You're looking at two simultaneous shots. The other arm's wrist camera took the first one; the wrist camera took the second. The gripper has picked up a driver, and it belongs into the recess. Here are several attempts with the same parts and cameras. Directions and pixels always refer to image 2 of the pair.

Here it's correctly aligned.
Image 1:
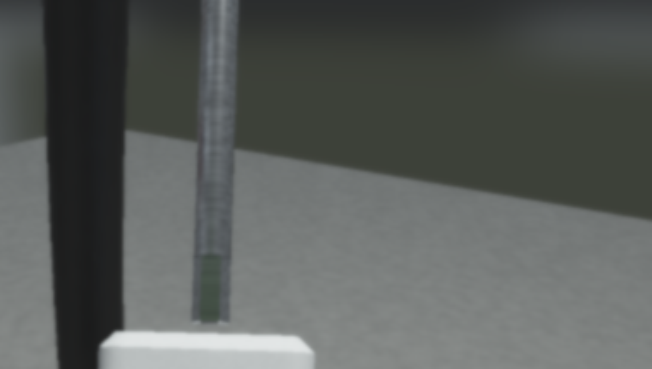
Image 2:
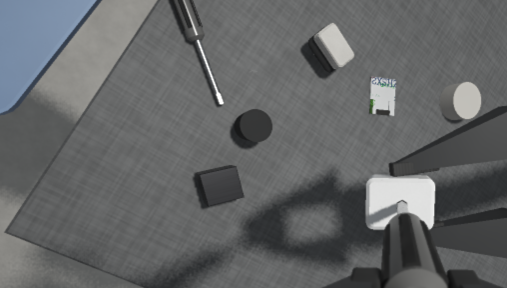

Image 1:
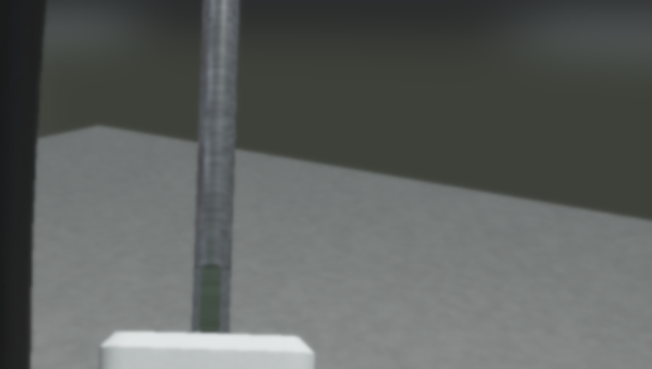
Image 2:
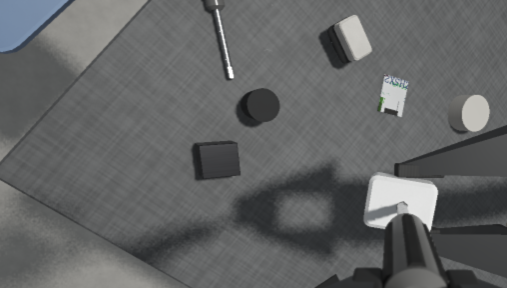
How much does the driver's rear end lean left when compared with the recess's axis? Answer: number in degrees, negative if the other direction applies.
0
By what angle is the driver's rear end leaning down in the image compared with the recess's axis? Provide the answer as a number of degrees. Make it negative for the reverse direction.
0

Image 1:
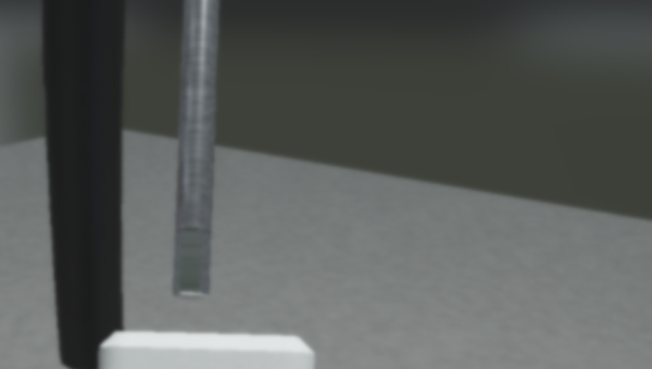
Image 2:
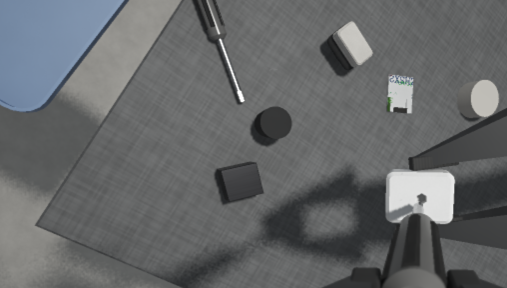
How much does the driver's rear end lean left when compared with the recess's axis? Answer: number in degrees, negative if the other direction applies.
2
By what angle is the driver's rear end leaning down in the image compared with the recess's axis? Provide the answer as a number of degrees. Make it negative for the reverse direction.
0

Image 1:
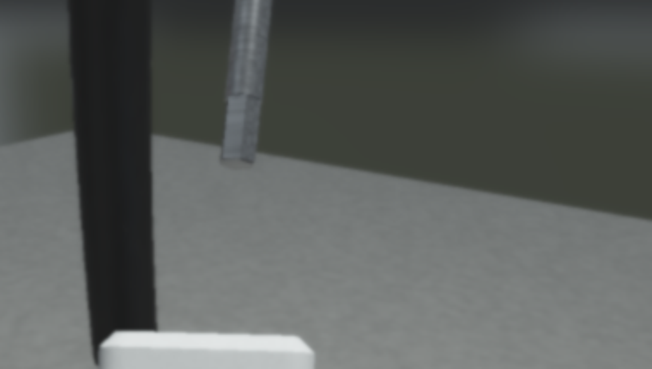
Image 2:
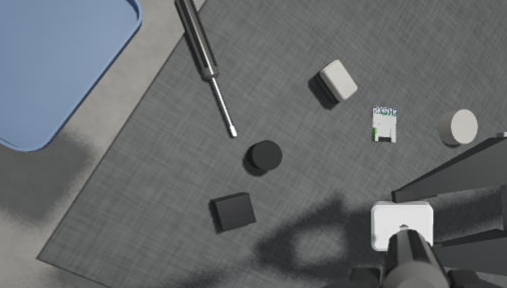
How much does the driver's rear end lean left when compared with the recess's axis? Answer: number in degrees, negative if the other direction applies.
0
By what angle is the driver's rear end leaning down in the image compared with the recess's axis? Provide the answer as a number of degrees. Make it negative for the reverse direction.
-4

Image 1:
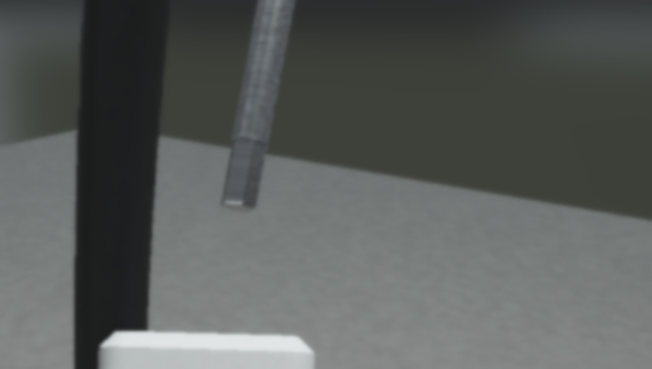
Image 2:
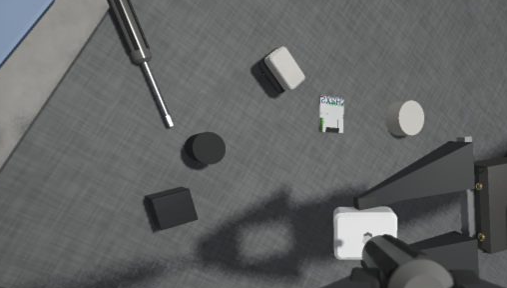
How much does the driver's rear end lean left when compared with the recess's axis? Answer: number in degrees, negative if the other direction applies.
0
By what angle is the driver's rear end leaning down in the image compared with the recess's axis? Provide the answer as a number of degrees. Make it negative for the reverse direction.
-9

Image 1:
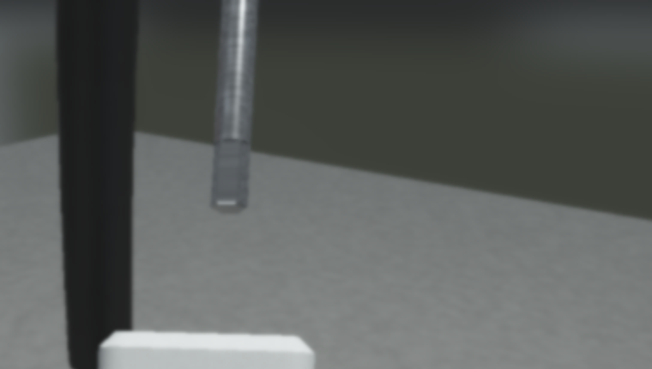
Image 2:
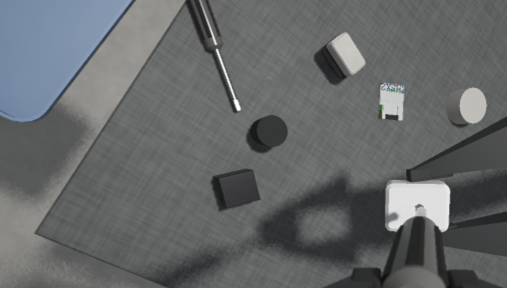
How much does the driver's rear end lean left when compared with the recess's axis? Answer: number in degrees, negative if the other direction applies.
5
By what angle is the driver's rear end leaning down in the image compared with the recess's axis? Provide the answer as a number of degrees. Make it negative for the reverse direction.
-1
